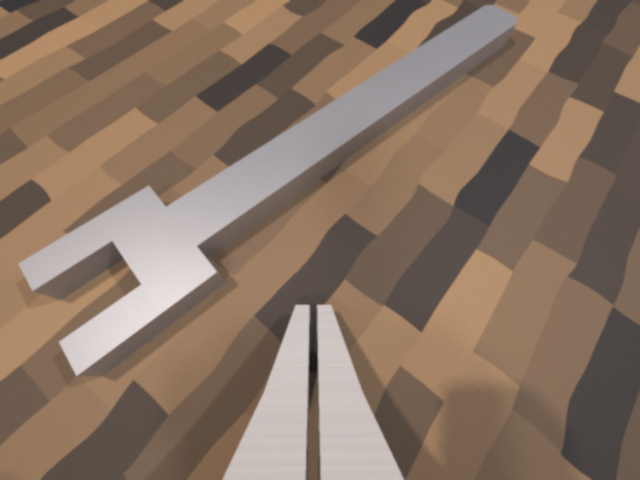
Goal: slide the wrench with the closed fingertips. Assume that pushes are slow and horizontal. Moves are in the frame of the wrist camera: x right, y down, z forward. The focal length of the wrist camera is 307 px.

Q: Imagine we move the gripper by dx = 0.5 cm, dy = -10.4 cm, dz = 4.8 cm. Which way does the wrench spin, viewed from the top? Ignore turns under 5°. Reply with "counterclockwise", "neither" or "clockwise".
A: neither

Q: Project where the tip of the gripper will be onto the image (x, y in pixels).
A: (325, 96)

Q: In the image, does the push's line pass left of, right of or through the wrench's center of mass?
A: Through it
